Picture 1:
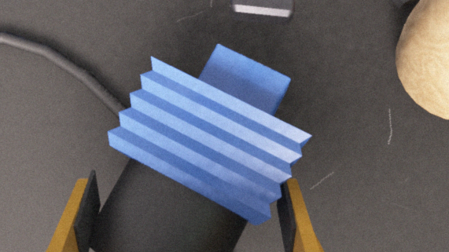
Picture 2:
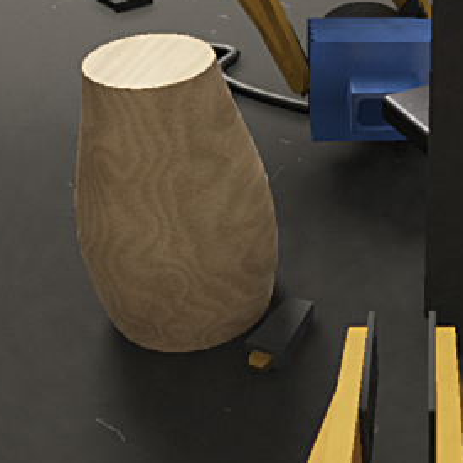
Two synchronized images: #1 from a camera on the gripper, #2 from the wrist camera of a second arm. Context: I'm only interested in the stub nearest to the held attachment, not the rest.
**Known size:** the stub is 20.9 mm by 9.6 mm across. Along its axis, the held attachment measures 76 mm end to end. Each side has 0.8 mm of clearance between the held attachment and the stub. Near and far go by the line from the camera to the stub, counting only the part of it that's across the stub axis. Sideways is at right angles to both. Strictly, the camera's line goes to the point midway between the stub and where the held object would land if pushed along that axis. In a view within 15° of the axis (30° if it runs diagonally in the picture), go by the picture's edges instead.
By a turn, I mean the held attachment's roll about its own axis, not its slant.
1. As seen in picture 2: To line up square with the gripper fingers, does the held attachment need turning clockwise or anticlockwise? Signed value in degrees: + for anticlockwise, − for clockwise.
4
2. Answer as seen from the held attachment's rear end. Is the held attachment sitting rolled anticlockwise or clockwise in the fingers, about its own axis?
anticlockwise
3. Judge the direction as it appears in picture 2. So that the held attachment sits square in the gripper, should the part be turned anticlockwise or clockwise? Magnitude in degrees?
4° anticlockwise
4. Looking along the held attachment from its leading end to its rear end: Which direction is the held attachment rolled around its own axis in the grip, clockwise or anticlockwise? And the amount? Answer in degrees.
4° clockwise
